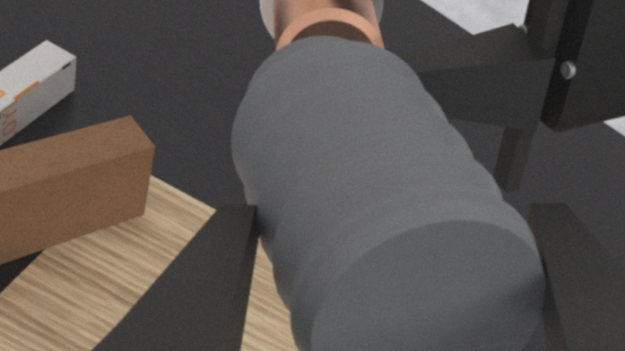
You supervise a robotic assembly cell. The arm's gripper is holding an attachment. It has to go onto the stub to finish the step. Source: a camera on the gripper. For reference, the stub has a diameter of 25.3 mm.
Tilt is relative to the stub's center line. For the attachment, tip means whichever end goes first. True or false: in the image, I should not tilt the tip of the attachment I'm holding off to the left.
True

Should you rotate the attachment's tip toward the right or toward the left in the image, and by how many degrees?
Toward the right, 11°

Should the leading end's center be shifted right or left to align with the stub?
Right

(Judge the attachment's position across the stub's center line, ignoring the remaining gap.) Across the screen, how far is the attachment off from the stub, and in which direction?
4 mm to the left
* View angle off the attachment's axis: 31°
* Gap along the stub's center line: 18 mm
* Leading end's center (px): [317, 104]
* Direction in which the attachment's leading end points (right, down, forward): [-0.32, -0.58, 0.75]
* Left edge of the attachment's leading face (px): [244, 120]
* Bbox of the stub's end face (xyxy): [284, 20, 377, 105]

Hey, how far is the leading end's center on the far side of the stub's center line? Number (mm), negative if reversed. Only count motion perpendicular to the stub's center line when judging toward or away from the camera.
0
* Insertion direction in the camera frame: [-0.13, -0.61, 0.78]
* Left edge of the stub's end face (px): [284, 69]
